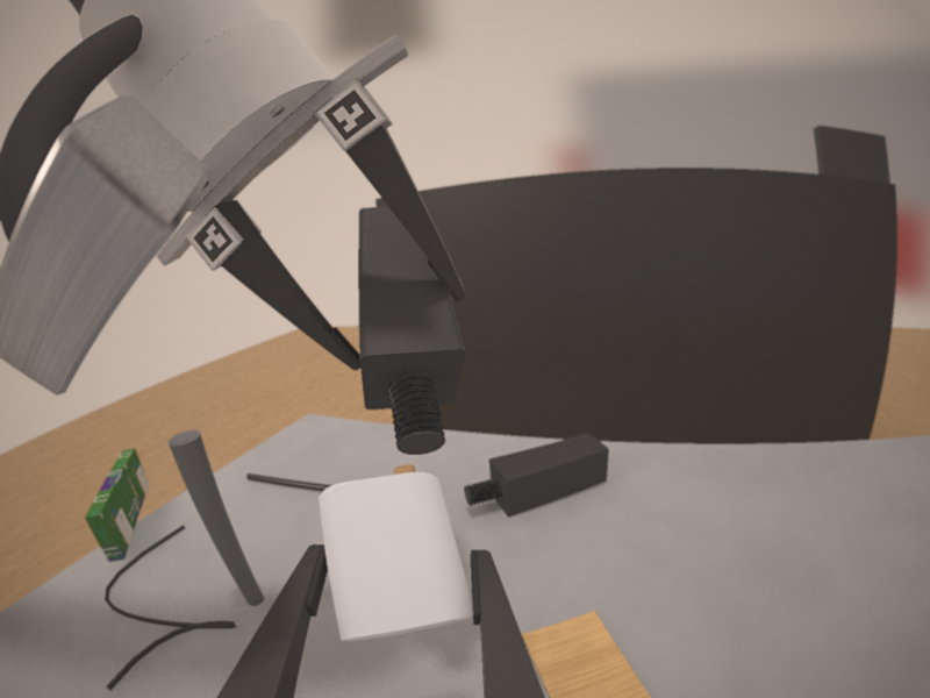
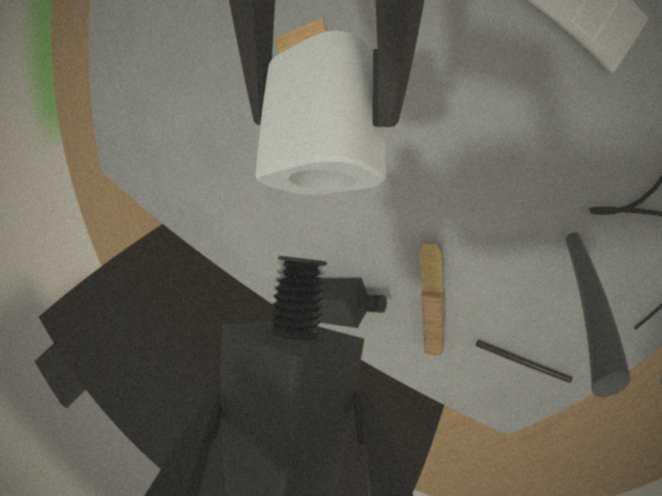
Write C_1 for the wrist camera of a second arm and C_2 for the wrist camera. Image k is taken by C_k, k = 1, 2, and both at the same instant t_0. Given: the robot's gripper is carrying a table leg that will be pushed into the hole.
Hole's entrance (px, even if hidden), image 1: (375,495)
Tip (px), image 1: (421,445)
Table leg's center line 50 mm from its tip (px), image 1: (403,323)
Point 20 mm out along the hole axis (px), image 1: (364,428)
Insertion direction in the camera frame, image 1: [0.26, 0.74, -0.62]
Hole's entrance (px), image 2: (322,180)
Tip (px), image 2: (302,258)
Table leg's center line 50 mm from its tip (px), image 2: (287,407)
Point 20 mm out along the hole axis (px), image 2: (319,262)
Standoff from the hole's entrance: 19 mm
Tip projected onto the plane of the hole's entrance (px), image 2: (305,198)
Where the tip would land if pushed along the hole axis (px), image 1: (435,501)
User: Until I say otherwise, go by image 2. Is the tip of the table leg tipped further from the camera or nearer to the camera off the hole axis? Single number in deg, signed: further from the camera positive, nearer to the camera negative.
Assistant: 0
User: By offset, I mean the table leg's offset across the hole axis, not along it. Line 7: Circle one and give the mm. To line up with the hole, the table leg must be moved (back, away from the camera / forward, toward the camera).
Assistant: Forward, toward the camera, 21 mm
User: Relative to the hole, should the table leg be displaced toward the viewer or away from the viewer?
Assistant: Toward the viewer
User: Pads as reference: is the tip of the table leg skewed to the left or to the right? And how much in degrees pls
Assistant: Right, 8 degrees
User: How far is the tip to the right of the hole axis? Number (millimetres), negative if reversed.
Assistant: -4
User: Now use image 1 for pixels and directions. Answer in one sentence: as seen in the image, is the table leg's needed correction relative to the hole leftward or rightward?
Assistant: Its needed correction is leftward.
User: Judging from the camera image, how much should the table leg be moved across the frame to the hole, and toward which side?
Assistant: 16 mm toward the left
